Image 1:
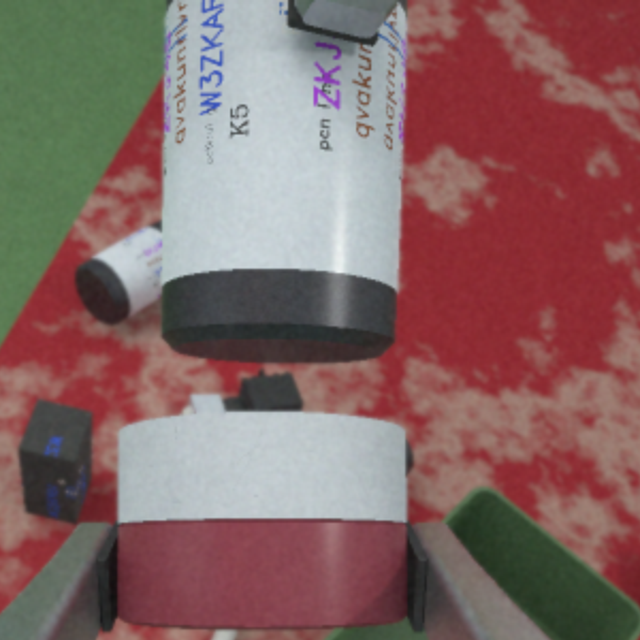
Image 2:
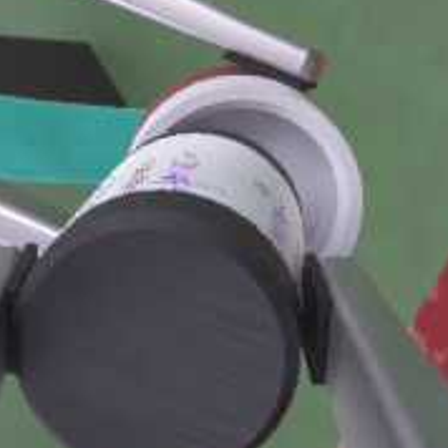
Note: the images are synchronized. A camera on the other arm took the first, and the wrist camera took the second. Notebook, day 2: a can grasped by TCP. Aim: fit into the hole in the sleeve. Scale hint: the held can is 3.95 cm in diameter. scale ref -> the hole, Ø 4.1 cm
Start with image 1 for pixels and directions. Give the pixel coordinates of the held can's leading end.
(277, 352)
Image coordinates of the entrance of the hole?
(261, 435)
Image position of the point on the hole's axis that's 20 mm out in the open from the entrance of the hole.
(261, 324)
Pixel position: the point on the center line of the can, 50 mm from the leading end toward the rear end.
(285, 48)
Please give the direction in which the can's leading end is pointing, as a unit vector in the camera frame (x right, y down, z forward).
[-0.03, 1.00, 0.07]
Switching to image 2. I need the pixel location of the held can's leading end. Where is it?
(202, 224)
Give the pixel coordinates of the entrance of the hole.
(240, 207)
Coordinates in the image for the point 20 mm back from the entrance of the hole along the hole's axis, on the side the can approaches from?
(246, 236)
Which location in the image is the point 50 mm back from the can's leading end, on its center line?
(166, 315)
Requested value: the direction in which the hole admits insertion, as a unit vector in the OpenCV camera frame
[0.02, -0.30, 0.95]
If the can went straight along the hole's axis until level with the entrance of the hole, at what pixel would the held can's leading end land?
(200, 207)
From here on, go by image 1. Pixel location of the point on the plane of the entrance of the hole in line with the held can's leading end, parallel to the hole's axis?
(277, 428)
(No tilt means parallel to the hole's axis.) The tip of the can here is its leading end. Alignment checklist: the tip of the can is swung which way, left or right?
left
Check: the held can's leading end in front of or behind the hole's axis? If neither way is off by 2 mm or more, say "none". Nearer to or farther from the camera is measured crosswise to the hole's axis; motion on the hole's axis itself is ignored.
in front
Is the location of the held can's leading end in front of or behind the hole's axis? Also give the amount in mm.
in front, 7.8 mm
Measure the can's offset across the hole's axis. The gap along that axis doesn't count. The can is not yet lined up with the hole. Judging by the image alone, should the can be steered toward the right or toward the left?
Toward the left
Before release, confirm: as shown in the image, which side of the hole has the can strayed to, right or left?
Right
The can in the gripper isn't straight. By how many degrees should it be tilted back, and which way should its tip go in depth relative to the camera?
7°, tip toward the camera
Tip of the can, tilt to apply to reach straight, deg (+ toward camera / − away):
7°
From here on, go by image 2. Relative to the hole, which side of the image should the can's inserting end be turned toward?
Left
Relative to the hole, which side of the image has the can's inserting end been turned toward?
Right
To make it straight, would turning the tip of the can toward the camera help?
Yes
